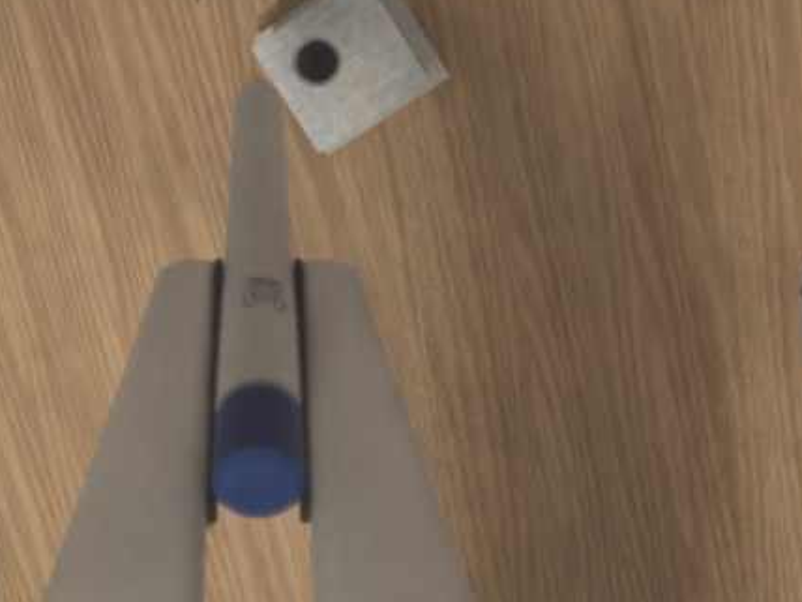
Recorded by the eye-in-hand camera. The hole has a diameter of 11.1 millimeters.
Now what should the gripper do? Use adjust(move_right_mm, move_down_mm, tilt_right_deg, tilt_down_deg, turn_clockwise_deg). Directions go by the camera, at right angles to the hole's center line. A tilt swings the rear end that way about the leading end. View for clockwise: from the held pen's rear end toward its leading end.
adjust(6.9, -0.5, -8, -16, 0)

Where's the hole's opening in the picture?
x=316, y=61

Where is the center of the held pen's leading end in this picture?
x=258, y=76

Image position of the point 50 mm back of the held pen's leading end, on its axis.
x=258, y=175

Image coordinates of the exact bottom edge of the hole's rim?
x=316, y=82

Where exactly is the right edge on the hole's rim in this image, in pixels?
x=337, y=61

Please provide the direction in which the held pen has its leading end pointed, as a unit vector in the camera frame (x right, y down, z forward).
[0.00, -0.51, 0.86]

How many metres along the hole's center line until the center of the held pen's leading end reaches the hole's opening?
Hard to tell when looking along the axis: probably 0.049 to 0.078 m. A look from the side would settle it.

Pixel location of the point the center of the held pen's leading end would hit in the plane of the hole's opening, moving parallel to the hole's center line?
x=291, y=63
